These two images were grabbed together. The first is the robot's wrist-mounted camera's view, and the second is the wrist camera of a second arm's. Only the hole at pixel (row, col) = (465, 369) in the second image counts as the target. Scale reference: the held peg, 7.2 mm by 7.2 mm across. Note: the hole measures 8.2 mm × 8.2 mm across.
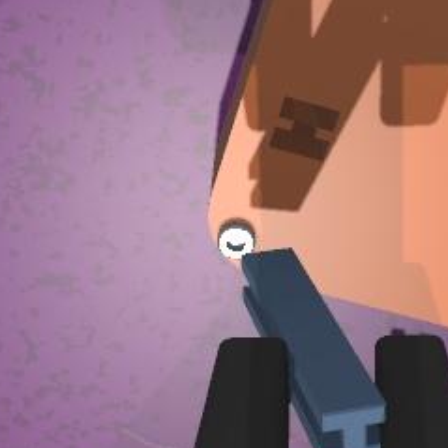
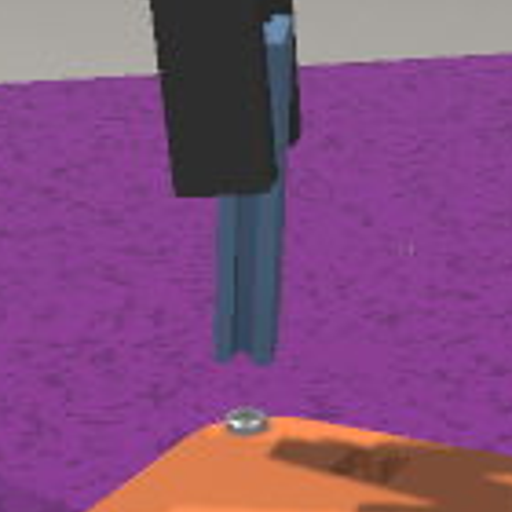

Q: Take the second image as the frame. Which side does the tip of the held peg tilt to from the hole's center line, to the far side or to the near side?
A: Far side

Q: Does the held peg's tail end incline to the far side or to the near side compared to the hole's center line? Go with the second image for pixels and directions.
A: Near side

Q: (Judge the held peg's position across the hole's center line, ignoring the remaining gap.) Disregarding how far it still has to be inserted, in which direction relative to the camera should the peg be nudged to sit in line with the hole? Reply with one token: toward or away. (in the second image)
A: toward

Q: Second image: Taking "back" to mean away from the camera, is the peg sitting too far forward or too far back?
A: too far back

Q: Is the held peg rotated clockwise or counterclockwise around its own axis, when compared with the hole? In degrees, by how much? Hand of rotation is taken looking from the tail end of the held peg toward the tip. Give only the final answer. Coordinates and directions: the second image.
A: Counterclockwise, 18.7°
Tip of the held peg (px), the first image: [267, 273]
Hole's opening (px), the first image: [304, 129]
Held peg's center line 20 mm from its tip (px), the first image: [301, 337]
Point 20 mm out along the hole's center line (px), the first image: [306, 192]
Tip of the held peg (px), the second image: [246, 348]
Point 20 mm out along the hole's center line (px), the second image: [367, 314]
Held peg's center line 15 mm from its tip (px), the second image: [250, 248]
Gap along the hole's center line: 12.8 mm
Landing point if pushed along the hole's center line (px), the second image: [249, 442]
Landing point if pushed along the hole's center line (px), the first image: [268, 229]
